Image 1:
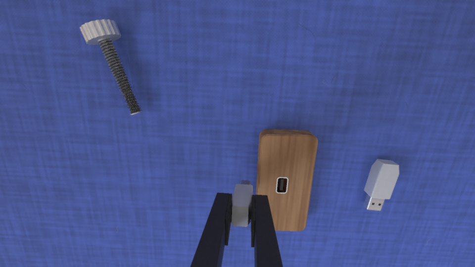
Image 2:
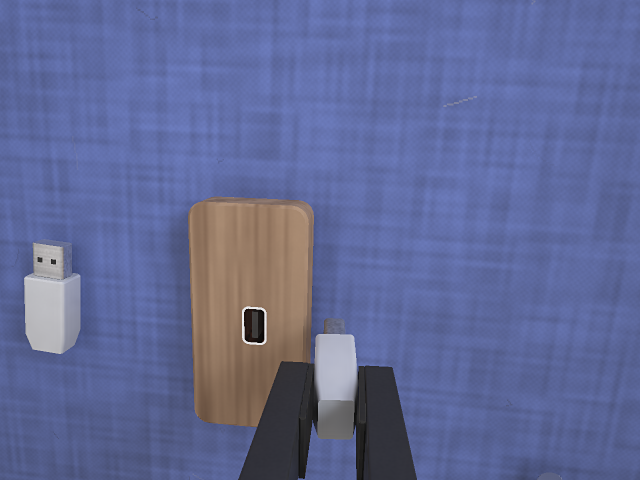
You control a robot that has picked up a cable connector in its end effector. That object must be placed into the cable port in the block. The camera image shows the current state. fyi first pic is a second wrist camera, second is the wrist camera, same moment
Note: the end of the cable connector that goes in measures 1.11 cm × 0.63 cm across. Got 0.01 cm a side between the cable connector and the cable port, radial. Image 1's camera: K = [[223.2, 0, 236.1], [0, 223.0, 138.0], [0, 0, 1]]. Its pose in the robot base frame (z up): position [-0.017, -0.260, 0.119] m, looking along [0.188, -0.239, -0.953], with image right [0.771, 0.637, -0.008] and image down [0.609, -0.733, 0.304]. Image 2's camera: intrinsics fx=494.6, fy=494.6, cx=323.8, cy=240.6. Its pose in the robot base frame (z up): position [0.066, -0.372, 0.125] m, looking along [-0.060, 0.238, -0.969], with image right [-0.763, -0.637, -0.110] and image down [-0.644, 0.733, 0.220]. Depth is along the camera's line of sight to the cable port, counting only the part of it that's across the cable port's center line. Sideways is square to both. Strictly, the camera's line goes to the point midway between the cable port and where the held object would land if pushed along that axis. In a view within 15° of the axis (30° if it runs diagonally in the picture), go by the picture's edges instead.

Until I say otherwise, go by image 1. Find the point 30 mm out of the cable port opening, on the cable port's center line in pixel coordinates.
(291, 212)
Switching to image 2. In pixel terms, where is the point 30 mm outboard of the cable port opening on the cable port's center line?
(225, 370)
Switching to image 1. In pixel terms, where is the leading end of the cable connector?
(245, 187)
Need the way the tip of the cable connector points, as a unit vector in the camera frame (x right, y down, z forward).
[0.11, -0.17, 0.98]
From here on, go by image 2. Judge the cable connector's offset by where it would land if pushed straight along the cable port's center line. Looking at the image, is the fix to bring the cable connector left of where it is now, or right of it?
The fix is to bring it left.
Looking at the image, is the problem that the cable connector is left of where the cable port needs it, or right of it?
It's right of it.
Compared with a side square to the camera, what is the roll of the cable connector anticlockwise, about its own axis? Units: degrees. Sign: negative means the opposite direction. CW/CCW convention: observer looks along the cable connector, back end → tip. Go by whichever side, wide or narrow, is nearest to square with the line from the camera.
-3
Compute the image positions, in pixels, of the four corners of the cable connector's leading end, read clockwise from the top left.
(324, 317), (344, 318), (343, 349), (323, 349)
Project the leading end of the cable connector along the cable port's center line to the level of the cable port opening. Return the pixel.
(334, 329)
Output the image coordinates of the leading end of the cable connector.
(333, 333)
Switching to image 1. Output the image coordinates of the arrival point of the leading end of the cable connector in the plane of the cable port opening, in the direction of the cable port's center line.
(245, 185)
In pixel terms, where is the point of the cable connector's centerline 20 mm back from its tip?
(242, 200)
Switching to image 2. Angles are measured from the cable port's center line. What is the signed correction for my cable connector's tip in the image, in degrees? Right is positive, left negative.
8°
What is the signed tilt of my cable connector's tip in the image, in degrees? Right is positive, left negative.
-8°
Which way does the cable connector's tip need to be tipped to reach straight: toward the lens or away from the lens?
Away from the lens, by 5°.
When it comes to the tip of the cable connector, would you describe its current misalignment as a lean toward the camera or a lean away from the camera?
Toward
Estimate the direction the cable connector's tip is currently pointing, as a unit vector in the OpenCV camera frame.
[0.01, -0.35, 0.94]
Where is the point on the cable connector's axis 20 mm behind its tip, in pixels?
(334, 373)
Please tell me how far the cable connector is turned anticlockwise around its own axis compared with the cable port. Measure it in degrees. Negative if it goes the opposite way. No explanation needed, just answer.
0
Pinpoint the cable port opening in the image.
(254, 325)
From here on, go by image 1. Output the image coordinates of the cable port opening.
(282, 185)
